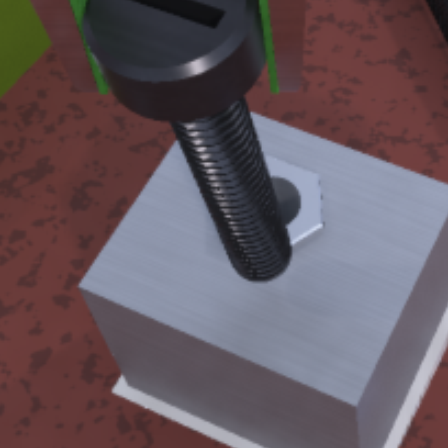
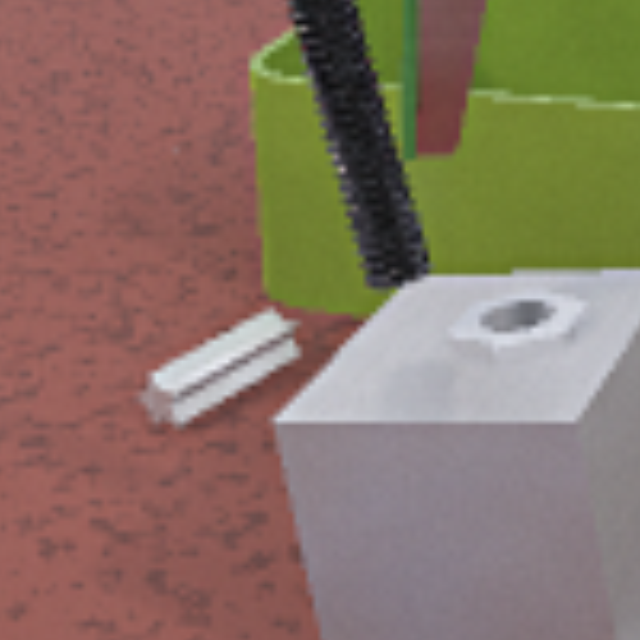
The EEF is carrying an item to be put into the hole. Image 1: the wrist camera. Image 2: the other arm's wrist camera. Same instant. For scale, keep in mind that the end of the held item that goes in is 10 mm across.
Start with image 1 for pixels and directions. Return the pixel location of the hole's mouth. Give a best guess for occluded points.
x=269, y=203
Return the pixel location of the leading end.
x=262, y=254
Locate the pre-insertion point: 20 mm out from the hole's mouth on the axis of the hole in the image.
x=257, y=136
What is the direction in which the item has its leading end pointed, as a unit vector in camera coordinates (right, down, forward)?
[0.06, 0.52, 0.85]
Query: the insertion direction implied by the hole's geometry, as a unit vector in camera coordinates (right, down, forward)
[0.01, 0.59, 0.81]
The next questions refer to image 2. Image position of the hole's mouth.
x=516, y=316
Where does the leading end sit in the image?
x=400, y=277
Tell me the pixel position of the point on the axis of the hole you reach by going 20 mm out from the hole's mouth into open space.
x=492, y=183
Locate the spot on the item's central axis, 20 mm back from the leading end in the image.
x=361, y=143
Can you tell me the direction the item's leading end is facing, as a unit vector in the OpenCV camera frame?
[0.27, 0.93, 0.24]
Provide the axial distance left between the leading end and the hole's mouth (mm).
9
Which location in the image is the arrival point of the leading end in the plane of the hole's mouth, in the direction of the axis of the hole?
x=412, y=337
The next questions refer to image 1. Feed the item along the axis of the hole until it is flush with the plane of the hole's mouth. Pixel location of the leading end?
x=267, y=281
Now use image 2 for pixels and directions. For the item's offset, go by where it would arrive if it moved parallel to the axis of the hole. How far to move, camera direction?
1 mm away from the camera.
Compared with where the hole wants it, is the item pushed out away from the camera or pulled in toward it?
Pulled in
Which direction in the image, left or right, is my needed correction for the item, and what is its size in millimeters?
Right, 15 mm
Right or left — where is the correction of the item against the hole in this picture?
Right
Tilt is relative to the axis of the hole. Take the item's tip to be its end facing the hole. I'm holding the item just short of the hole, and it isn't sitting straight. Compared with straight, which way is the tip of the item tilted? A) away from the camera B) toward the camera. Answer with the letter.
B
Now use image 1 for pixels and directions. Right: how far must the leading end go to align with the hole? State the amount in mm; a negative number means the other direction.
3
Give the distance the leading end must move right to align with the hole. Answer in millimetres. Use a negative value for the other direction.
3
